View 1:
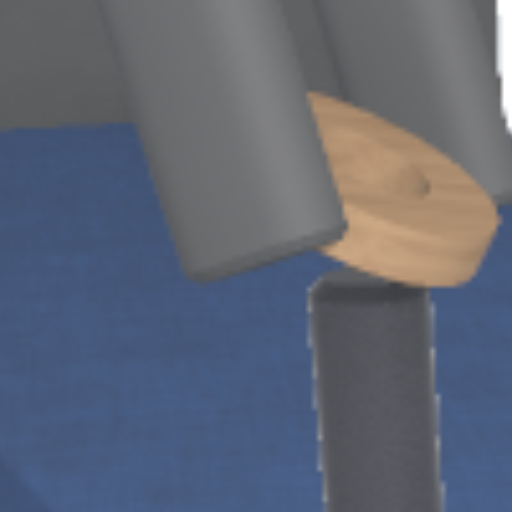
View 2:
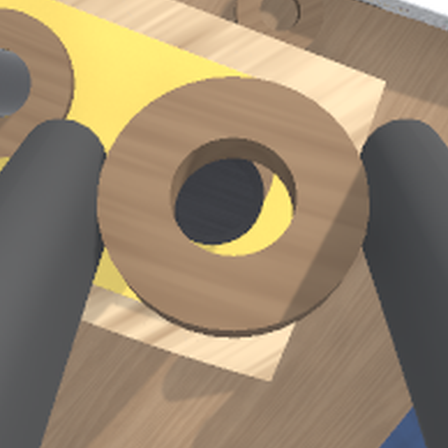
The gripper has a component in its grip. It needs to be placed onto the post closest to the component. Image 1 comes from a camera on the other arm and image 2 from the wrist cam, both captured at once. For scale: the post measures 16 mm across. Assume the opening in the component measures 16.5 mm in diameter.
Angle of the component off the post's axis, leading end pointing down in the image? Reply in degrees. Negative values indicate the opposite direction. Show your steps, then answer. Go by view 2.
Leading end at (233, 212)
10 mm back along its center line: (233, 186)
If it were straight, that would be at (240, 225)
The difference has a component of 37.2 px up in the image
At about 7.84 px/mm, that's 37.2 / 7.84 = 4.7 mm
Its back end leans asin(4.7 / 10) = 28° that way, so its leading end points down in the image
Final answer: 28
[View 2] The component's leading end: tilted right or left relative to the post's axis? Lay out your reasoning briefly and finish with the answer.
Leading end at (233, 212)
10 mm back along its center line: (233, 186)
If it were straight, that would be at (240, 225)
The difference has a component of 6.2 px left
At about 8.0 px/mm, that's 6.2 / 8.0 = 0.8 mm
Its back end leans asin(0.8 / 10) = 5° that way, so its leading end points right
Final answer: right
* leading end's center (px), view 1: (348, 210)
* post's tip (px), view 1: (367, 274)
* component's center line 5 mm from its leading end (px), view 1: (363, 175)
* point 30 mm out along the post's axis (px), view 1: (350, 32)
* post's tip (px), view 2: (213, 197)
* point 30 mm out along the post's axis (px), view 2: (230, 237)
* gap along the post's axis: 8.6 mm
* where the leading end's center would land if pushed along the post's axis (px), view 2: (228, 202)
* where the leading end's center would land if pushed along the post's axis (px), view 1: (353, 277)
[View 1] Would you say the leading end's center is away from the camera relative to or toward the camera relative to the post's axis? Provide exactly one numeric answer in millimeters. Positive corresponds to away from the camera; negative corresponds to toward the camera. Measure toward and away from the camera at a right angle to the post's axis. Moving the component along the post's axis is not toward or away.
-1.4
